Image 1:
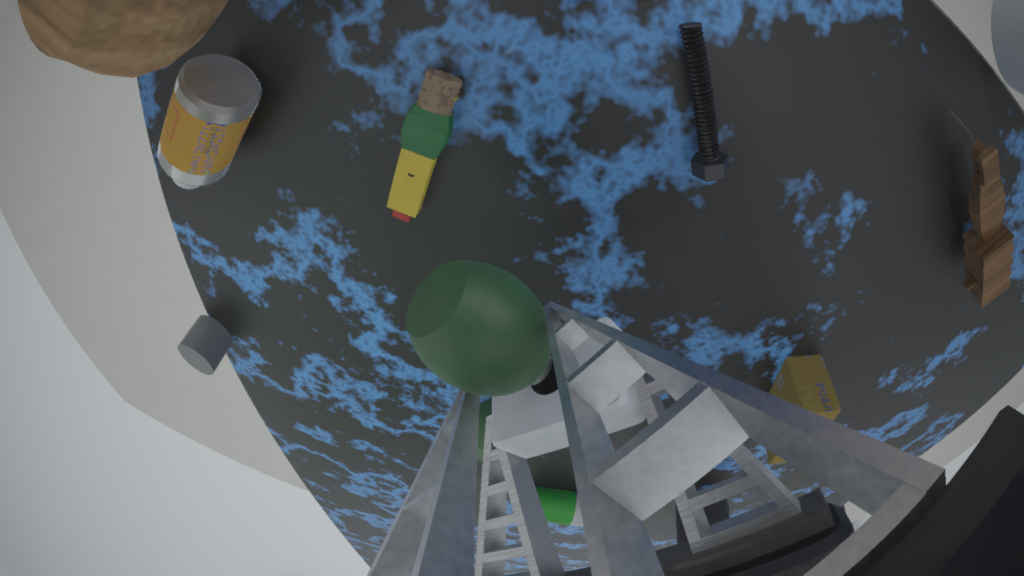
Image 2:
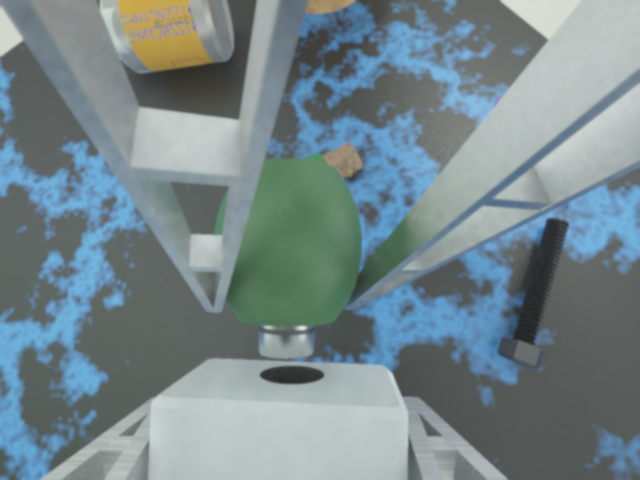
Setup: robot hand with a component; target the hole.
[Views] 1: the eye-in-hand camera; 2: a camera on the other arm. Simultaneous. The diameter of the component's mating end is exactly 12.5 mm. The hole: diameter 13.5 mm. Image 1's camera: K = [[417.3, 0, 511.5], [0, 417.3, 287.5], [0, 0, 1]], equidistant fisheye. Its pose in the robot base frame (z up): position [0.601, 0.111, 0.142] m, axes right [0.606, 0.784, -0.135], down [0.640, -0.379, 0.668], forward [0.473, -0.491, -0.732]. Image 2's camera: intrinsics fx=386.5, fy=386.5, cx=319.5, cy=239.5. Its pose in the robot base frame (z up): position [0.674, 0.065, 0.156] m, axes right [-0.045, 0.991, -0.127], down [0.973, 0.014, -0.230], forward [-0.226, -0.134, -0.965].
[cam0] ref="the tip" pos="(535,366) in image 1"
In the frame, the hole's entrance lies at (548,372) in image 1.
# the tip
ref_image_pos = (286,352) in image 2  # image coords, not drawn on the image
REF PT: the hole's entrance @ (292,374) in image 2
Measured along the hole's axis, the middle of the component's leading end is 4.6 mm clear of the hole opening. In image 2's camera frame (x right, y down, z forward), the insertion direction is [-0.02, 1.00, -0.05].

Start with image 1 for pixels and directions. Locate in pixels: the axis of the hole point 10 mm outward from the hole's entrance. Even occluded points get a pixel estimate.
(529,359)
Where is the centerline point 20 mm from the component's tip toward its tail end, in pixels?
(492,337)
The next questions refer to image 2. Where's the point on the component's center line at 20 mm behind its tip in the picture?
(288,263)
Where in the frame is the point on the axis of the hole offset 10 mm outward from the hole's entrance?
(293,329)
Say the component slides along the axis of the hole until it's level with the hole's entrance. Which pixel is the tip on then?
(285,373)
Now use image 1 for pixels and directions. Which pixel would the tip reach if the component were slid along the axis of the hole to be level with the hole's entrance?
(544,372)
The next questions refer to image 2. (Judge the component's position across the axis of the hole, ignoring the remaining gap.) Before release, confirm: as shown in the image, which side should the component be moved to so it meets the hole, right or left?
Right
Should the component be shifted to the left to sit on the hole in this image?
No
